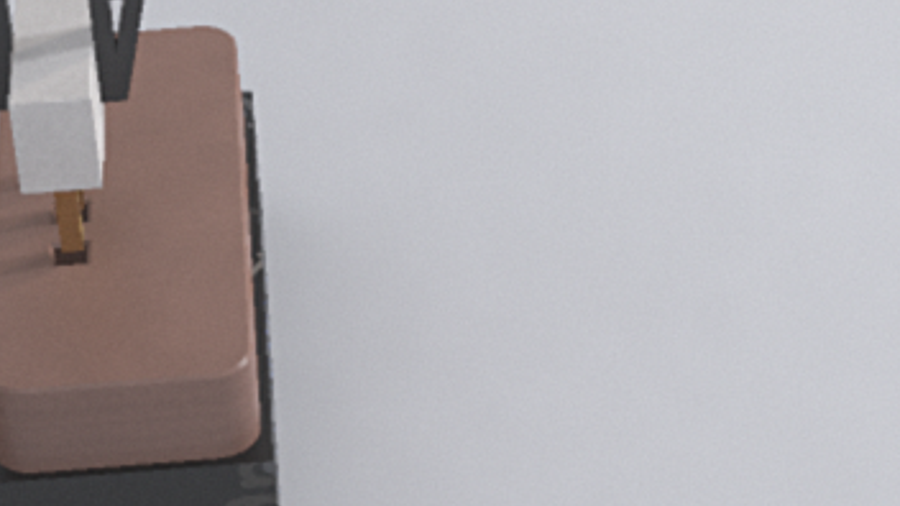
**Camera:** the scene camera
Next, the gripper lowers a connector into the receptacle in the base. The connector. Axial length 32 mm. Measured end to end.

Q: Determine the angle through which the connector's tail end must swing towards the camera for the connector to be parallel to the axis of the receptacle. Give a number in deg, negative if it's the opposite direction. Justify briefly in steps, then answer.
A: Leading end at [74, 203]
30 mm back along its center line: [54, 51]
If it were straight, that would be at [54, 51]
The difference has a component of 0.3 px farther from the camera
At about 3.24 px/mm, that's 0.3 / 3.24 = 0.1 mm
Its tail end leans asin(0.1 / 30) = 0° that way
=> 0
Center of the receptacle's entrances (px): [70, 211]
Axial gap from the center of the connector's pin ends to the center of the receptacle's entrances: 1.7 mm
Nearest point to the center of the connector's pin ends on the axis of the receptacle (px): [69, 203]
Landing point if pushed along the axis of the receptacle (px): [75, 211]
